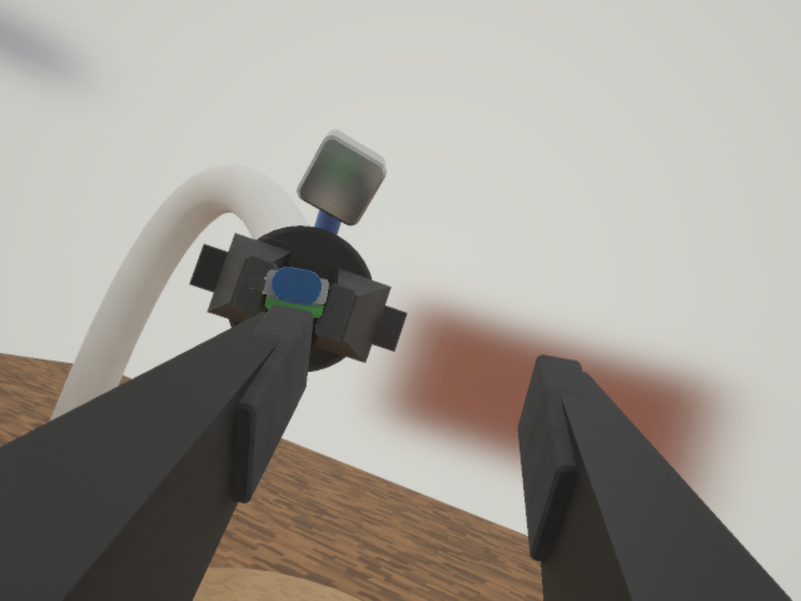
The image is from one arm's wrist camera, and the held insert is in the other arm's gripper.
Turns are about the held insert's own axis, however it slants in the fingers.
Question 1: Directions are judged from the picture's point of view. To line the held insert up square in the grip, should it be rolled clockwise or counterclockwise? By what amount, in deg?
clockwise, 9 degrees
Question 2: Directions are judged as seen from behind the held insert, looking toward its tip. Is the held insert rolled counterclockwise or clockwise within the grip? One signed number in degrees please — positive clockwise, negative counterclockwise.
+9
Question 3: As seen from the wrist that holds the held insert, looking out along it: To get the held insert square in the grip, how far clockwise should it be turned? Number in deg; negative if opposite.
-9
